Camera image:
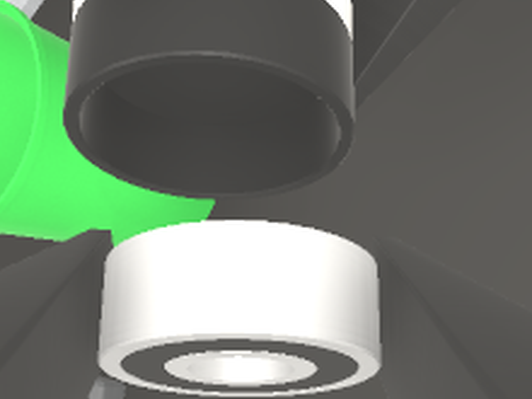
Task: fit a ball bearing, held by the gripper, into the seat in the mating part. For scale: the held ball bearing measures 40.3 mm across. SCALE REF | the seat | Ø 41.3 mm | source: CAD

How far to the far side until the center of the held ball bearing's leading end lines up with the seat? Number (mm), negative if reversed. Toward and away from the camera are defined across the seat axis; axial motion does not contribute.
1.9
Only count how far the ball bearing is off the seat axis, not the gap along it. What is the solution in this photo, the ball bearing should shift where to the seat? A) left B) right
A
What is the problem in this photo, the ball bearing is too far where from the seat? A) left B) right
B
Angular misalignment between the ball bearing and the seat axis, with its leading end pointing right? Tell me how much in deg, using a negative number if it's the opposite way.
0
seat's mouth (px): (211, 139)
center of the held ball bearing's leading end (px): (242, 274)
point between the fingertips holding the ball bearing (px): (242, 286)
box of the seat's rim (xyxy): [79, 64, 339, 195]
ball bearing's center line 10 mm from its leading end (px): (241, 339)
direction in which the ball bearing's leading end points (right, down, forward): [0.00, -0.95, 0.31]
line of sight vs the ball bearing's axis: 70°
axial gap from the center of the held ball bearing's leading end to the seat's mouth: 23.6 mm
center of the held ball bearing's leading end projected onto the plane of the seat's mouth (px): (245, 135)
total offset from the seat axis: 5.7 mm
